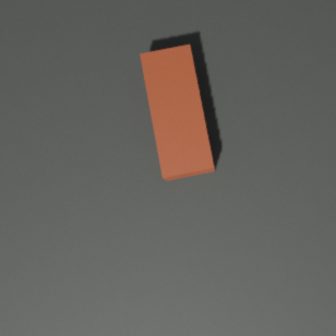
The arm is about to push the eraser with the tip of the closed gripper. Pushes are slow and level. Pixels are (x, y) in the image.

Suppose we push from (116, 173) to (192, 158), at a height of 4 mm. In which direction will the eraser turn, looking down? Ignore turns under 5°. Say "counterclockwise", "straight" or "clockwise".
counterclockwise
